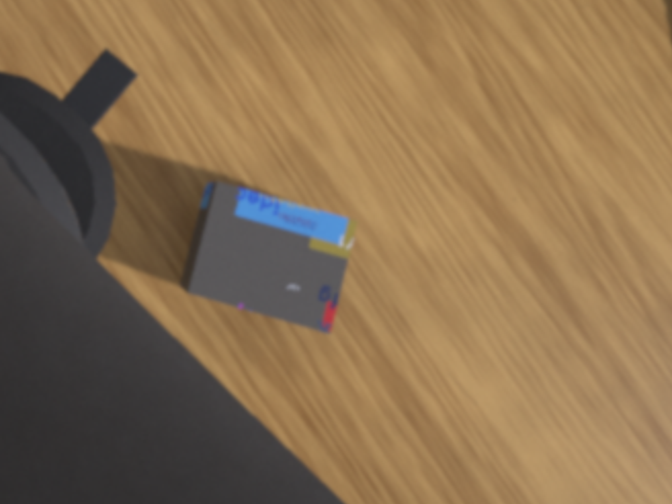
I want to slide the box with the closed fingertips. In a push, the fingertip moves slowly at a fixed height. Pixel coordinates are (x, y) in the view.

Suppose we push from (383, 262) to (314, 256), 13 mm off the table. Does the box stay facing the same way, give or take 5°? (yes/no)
yes
